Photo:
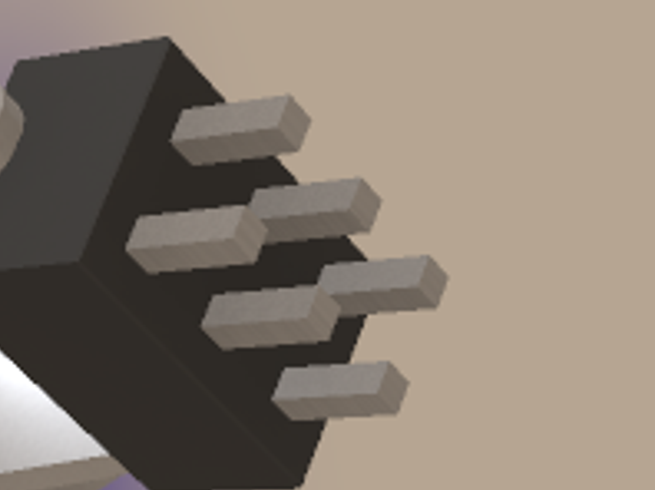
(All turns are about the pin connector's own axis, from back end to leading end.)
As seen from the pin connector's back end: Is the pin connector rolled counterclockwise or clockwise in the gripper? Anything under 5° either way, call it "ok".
ok

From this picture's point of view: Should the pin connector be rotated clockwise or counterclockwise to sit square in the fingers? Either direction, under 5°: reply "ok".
ok
